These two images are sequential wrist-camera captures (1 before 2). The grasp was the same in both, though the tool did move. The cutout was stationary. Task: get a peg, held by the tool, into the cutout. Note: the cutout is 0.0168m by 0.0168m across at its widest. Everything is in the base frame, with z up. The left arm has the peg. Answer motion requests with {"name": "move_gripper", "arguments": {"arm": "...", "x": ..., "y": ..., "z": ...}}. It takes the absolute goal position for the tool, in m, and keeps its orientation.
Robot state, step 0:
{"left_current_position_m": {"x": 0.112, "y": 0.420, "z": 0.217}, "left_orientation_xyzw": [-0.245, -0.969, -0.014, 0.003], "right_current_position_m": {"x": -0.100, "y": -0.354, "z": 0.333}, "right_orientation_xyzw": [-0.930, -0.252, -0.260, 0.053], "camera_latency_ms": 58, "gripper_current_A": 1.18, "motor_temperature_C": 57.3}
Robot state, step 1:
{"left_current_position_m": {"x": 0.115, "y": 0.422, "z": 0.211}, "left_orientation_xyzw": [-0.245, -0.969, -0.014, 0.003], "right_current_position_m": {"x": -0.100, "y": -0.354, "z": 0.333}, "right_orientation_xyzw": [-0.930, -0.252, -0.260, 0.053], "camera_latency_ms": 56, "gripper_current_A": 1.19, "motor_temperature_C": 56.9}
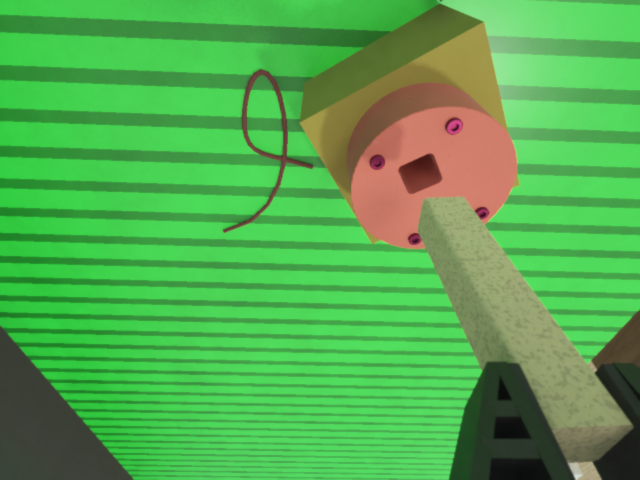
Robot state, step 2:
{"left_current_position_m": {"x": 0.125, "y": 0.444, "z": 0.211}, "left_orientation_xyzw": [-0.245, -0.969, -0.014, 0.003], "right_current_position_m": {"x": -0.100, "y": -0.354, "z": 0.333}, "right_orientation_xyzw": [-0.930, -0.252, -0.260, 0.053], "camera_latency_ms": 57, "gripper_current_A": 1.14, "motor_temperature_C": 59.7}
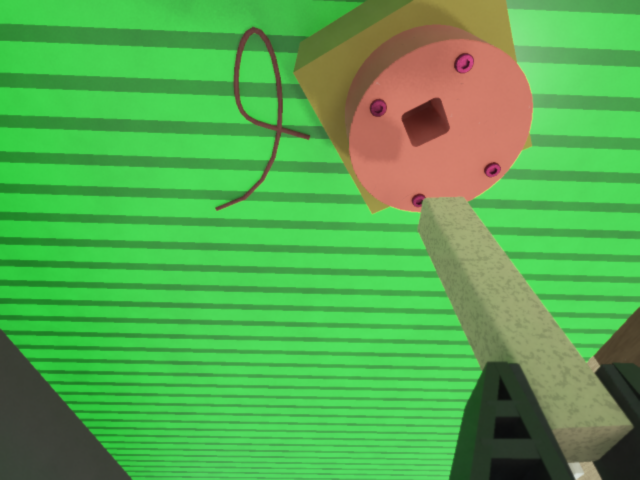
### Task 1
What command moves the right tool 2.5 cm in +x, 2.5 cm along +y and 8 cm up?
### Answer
{"name": "move_gripper", "arguments": {"arm": "right", "x": -0.075, "y": -0.329, "z": 0.413}}
